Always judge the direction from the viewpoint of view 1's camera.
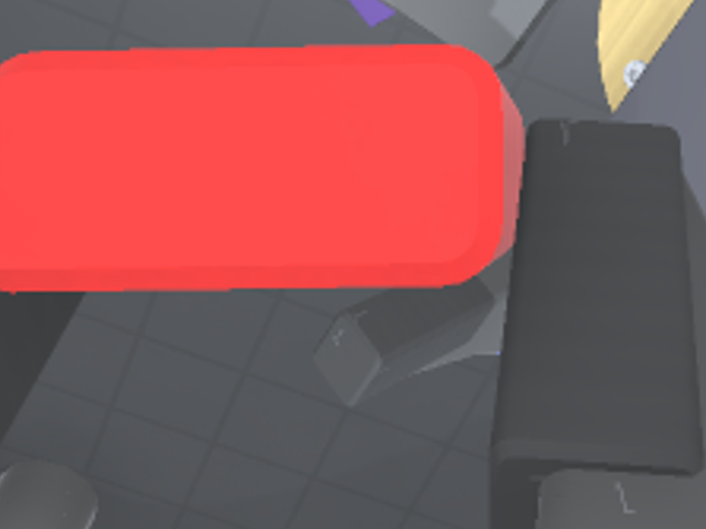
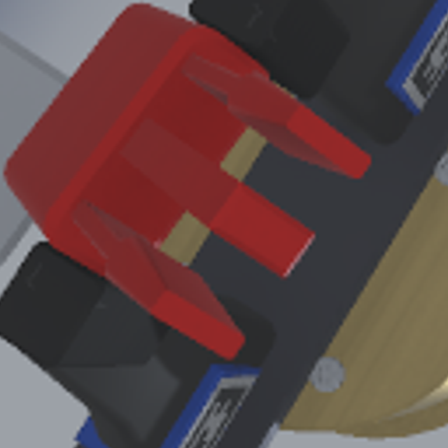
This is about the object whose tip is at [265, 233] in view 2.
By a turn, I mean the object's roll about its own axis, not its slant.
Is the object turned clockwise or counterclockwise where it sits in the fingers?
Counterclockwise
